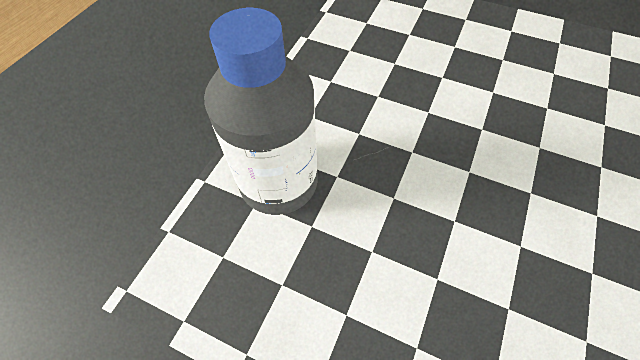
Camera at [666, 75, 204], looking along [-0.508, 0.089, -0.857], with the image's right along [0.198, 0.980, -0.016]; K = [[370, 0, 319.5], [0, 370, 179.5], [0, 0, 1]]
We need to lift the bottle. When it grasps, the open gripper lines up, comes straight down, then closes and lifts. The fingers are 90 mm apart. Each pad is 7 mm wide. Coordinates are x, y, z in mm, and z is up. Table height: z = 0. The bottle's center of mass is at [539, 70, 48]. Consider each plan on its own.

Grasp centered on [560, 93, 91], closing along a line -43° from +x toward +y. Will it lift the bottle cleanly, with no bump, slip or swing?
No

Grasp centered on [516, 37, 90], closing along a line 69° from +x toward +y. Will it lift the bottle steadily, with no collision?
No.

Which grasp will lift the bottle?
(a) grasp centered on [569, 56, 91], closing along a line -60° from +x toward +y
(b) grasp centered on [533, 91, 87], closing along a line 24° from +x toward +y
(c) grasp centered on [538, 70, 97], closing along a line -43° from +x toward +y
(c)
